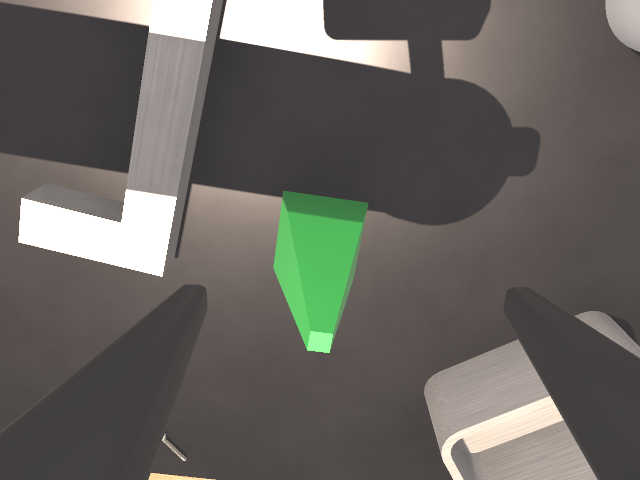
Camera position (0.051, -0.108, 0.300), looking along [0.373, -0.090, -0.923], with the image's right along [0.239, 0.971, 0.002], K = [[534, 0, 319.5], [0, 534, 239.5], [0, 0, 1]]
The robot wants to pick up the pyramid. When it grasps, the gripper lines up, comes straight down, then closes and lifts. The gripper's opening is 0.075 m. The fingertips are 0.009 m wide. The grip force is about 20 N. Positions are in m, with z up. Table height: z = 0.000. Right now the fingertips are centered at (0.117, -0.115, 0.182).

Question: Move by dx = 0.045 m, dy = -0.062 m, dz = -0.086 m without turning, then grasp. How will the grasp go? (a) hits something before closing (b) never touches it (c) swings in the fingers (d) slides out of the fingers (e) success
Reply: a
